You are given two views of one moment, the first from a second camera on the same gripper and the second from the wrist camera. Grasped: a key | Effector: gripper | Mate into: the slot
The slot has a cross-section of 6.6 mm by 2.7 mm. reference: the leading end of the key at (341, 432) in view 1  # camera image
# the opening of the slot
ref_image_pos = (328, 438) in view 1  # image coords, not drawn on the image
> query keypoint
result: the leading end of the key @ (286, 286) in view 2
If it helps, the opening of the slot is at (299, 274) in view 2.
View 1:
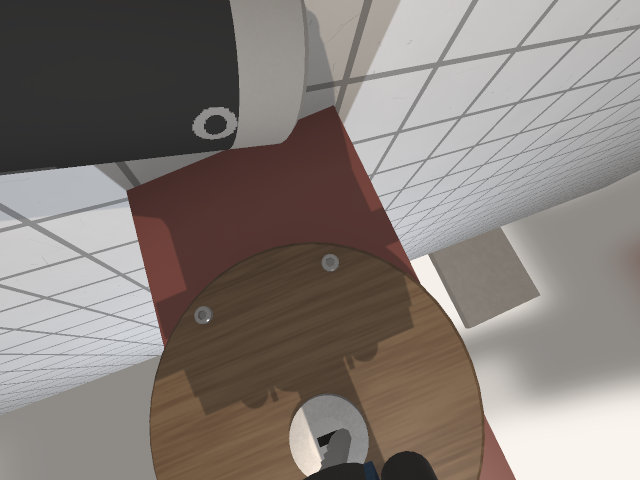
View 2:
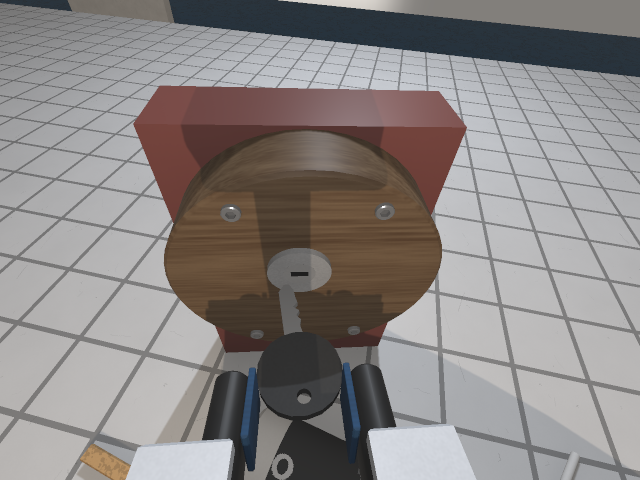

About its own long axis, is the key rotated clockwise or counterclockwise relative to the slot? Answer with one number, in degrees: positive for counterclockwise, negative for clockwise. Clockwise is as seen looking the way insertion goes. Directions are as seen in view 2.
0

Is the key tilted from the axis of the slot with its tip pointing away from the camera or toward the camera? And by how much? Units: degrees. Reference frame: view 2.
5 degrees away

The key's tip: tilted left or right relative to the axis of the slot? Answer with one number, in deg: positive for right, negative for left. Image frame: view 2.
-7

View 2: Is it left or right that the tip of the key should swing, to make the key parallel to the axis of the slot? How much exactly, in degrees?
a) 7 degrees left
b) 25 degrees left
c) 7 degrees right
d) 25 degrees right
c

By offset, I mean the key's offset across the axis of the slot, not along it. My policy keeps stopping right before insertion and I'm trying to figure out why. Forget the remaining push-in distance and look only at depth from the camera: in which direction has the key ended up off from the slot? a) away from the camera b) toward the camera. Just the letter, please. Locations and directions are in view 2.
a

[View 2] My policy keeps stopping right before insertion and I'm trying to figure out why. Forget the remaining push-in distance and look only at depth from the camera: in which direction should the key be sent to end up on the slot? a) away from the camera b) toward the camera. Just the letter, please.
b

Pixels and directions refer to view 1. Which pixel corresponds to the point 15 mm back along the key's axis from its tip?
(333, 461)

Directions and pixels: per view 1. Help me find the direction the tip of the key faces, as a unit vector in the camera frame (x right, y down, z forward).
[0.19, 0.12, 0.97]

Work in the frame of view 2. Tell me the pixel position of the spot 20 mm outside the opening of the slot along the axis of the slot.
(300, 322)

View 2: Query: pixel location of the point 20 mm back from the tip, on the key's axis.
(293, 334)

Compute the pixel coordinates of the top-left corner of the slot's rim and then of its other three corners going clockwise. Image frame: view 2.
(290, 272), (308, 271), (308, 275), (290, 276)

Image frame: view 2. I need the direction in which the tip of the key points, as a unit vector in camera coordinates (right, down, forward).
[-0.20, -0.67, 0.72]

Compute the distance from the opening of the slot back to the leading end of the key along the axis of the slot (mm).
4.5

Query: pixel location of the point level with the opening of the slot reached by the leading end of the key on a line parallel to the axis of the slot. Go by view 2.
(286, 276)

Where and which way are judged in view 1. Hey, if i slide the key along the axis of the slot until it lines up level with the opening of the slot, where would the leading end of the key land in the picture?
(342, 427)

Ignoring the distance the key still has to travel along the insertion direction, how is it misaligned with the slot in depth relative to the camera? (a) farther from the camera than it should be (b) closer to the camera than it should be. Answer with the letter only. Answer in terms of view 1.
b

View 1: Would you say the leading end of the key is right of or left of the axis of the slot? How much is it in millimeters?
3.5 mm right

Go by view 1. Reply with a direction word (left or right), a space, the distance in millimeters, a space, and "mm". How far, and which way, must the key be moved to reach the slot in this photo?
left 3.5 mm
